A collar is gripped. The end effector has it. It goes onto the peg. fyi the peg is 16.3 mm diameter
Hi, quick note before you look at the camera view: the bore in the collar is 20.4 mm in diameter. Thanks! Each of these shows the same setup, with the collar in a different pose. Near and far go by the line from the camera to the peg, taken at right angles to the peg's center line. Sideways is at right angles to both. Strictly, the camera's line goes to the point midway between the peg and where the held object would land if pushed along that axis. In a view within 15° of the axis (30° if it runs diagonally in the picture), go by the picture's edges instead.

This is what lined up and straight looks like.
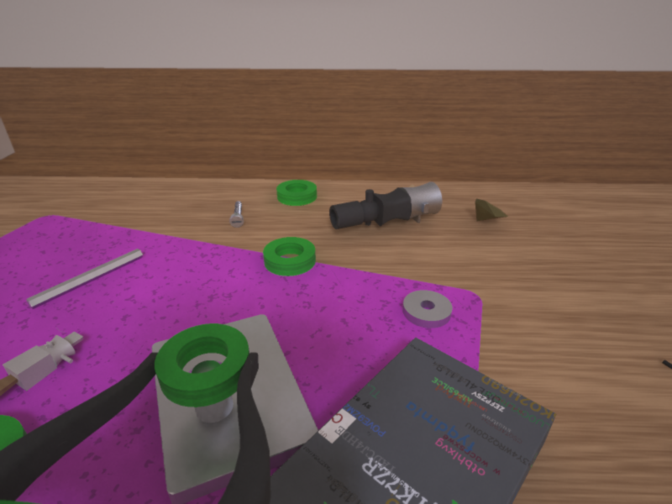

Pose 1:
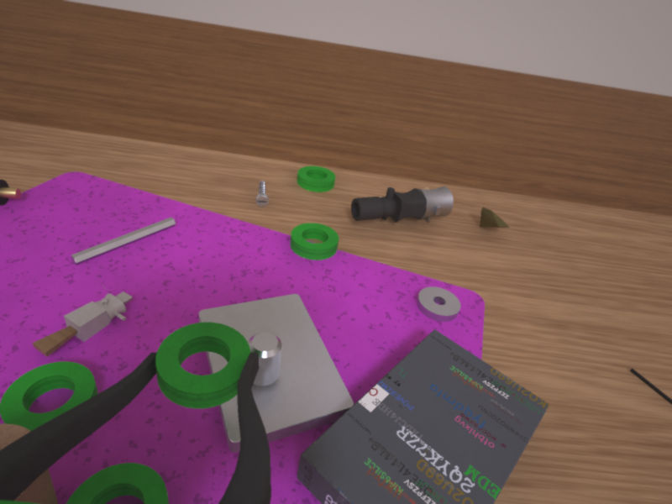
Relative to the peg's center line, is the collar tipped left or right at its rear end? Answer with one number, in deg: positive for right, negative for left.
3
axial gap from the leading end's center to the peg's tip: 8 mm

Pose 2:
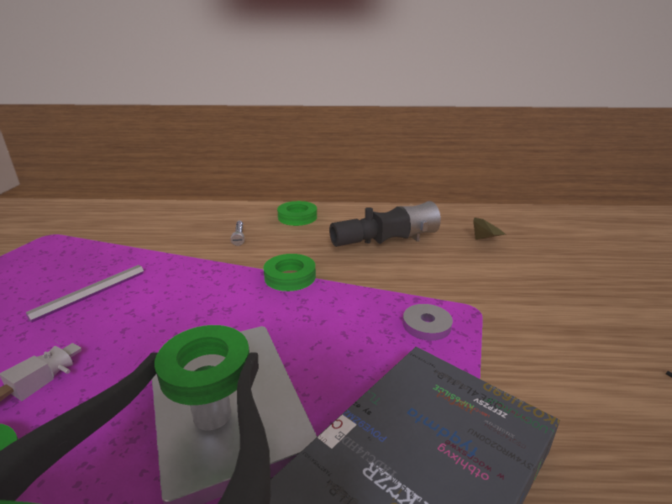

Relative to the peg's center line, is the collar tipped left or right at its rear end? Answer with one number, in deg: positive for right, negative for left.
0
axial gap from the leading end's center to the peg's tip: 1 mm
